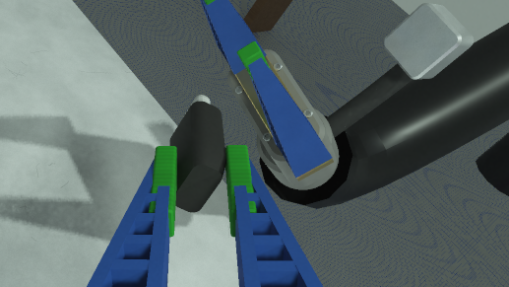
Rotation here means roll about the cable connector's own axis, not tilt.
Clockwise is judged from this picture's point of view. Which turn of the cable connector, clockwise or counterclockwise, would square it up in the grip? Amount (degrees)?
counterclockwise, 30 deg
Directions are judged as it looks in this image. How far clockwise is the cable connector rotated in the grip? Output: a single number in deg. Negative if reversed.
30
